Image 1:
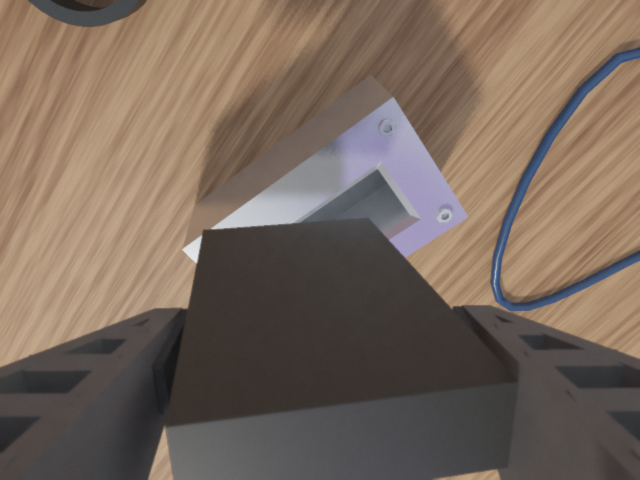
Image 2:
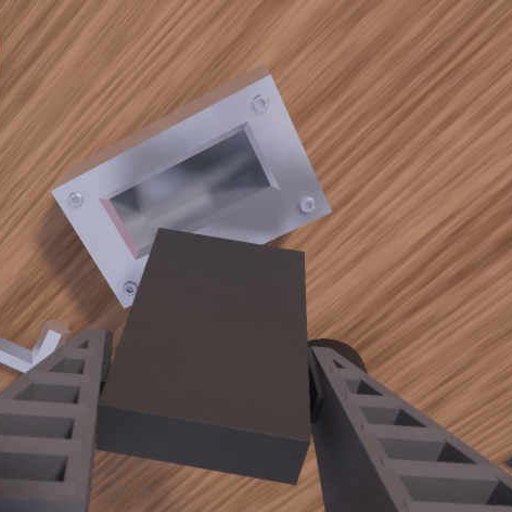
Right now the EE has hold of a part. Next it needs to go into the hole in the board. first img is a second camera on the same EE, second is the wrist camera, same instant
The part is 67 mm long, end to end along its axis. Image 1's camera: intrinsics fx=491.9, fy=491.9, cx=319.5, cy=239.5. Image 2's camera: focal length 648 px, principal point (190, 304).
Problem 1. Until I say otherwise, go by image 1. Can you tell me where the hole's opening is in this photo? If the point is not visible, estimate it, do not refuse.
(331, 239)
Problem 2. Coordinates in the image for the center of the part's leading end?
(288, 248)
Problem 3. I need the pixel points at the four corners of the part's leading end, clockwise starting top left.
(202, 229), (368, 217), (368, 265), (208, 279)
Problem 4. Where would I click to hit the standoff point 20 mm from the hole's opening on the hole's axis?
(340, 276)
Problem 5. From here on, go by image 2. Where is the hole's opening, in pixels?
(188, 194)
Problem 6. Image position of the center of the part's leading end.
(227, 259)
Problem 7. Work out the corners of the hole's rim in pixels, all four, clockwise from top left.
(107, 201), (244, 131), (271, 187), (137, 252)
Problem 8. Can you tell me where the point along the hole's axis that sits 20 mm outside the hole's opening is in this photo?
(185, 215)
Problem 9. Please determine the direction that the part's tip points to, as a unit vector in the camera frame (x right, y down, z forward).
[0.12, -0.57, 0.81]
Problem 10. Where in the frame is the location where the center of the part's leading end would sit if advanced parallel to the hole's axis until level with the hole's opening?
(227, 232)
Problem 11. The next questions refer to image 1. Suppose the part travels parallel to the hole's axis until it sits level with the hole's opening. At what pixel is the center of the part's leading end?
(285, 209)
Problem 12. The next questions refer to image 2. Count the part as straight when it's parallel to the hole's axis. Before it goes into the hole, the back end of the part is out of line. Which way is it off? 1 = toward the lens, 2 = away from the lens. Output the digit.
2
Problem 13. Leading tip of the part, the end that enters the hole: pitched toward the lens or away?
Toward the lens
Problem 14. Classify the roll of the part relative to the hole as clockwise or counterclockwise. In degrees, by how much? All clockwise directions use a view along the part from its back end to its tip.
clockwise, 35.2°
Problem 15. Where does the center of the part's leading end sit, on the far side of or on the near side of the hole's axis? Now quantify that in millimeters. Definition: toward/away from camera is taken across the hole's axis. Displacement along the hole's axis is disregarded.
far side, 11.2 mm
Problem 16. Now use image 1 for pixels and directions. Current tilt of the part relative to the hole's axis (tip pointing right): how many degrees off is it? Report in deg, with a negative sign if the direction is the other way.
-4.9
